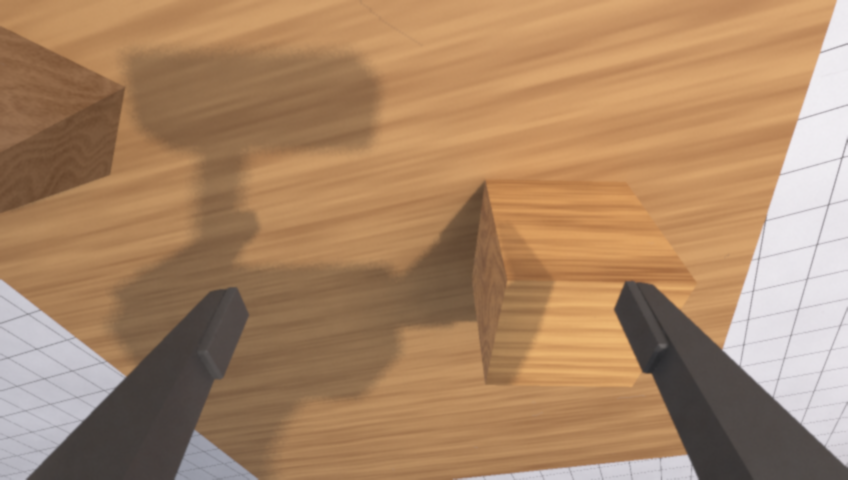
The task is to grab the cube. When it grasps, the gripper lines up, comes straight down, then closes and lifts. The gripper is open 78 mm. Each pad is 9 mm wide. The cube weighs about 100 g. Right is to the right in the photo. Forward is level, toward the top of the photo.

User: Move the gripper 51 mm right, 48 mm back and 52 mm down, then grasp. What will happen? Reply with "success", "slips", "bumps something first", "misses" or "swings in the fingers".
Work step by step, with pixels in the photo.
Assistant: Open fingertips: [459, 283] and [667, 280]
Their height above the table: 29 mm
Way in: clear.
The fingers overlap it by 26 mm from their tips.
Width at the pads: 54 mm
Once gripped, the pads press on it head-on.
Weight: about 100 g
Center of mass: [557, 280], 1 mm horizontally from the middle of where it's gripped
The pads can hold that.
Answer: success
